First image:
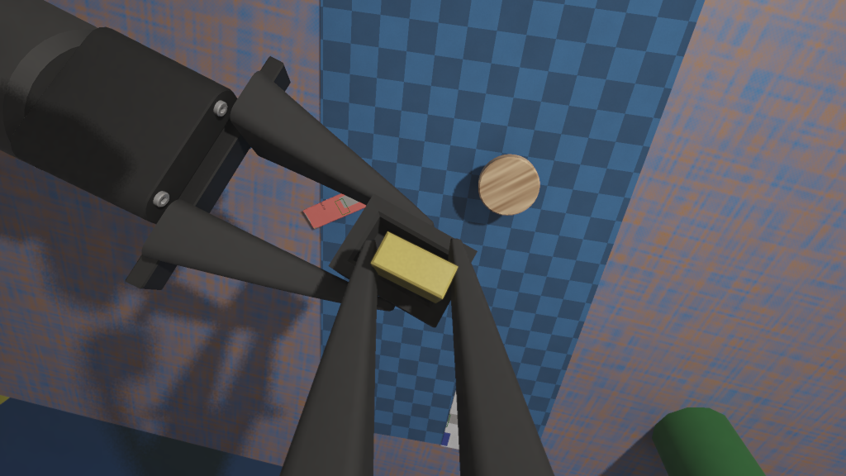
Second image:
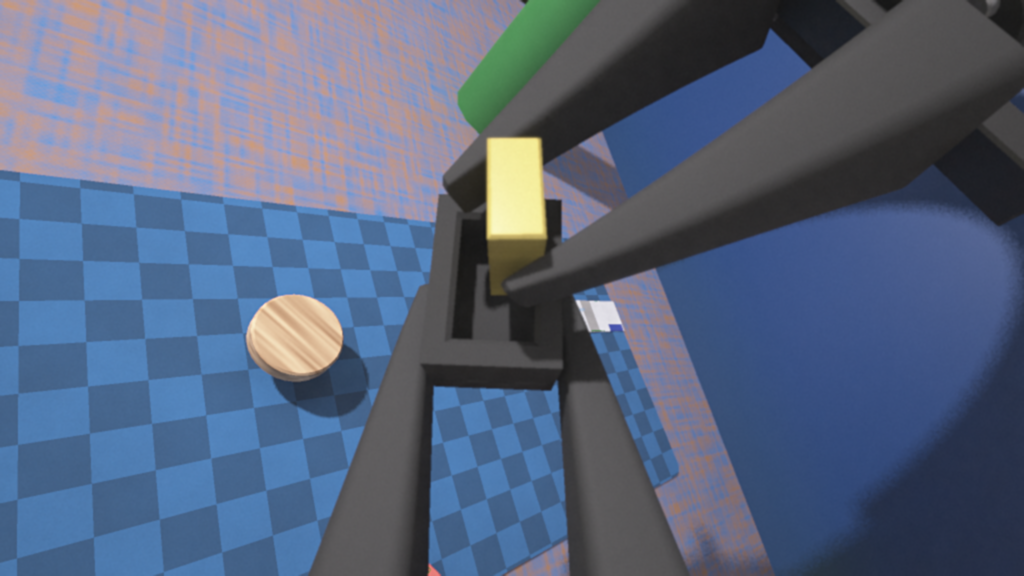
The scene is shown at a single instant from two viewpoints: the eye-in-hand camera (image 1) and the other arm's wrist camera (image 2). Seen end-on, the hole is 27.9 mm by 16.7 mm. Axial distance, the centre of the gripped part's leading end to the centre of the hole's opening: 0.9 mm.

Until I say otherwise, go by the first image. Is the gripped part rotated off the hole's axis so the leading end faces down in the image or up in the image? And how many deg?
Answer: 0.5° up
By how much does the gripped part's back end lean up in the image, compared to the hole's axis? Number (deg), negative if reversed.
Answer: -0.5
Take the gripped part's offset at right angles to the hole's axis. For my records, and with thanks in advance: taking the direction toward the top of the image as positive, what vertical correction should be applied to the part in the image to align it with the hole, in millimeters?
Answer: +5.5 mm
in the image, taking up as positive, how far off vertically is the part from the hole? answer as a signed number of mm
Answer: -5.5 mm
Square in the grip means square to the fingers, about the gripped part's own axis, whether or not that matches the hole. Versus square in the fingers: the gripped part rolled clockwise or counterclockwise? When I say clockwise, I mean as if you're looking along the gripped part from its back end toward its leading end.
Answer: clockwise
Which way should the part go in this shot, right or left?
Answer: It should go left.
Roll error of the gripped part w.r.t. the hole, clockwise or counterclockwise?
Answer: counterclockwise
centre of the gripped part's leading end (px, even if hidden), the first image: x=412, y=275
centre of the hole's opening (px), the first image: x=403, y=258
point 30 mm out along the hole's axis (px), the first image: x=400, y=237
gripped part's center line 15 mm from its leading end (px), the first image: x=414, y=268
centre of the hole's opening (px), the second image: x=496, y=275
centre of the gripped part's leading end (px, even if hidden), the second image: x=513, y=251
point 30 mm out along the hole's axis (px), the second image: x=494, y=191
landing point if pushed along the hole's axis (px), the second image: x=513, y=253
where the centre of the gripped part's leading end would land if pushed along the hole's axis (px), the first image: x=412, y=275
